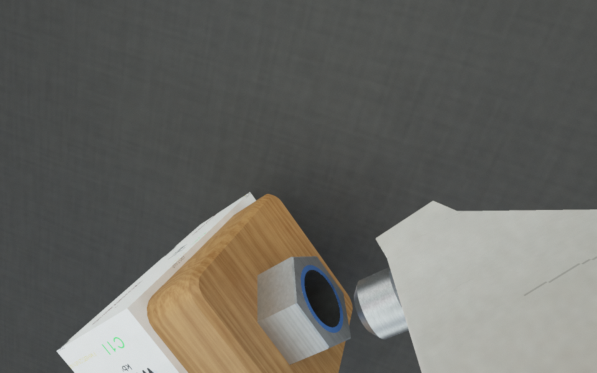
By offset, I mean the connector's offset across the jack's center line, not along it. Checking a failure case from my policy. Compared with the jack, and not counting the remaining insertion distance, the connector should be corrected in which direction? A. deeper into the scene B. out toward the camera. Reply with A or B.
B
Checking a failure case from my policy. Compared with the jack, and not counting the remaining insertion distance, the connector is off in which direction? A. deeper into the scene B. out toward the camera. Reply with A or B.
A
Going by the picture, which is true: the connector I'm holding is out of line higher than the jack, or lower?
lower
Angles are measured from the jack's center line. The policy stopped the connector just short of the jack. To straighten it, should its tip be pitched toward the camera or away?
Its tip should be pitched away from the camera.
